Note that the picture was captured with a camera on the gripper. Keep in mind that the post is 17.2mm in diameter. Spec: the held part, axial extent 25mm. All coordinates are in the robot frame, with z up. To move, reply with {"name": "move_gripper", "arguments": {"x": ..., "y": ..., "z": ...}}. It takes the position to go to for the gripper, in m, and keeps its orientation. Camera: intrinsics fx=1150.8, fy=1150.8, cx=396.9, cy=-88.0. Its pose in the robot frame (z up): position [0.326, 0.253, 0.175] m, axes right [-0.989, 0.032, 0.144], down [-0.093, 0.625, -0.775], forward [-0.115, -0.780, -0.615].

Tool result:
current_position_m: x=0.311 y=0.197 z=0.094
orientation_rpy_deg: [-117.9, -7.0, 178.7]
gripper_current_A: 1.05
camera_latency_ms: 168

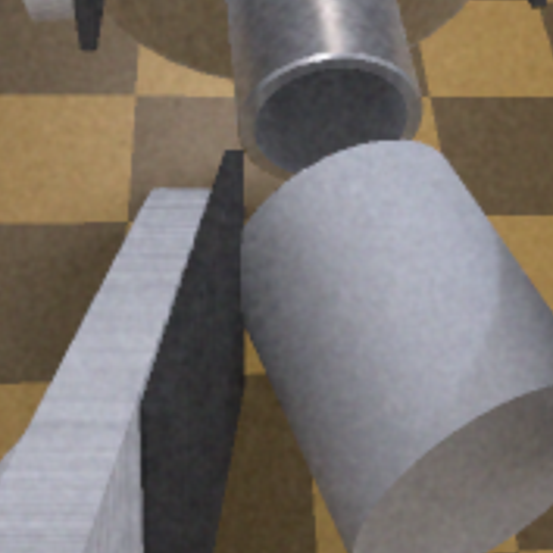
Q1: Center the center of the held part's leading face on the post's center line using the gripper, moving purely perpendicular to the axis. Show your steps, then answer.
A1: Now at x=0.311 y=0.197 z=0.094
Move by x=0.000 y=0.000 z=0.003
x: 0.311 + 0.000 = 0.311
y: 0.197 + 0.000 = 0.197
z: 0.094 + 0.003 = 0.097
Answer: {"name": "move_gripper", "arguments": {"x": 0.311, "y": 0.197, "z": 0.097}}
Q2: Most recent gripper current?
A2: 1.05 A
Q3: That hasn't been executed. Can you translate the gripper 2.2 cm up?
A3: {"name": "move_gripper", "arguments": {"x": 0.311, "y": 0.197, "z": 0.116}}
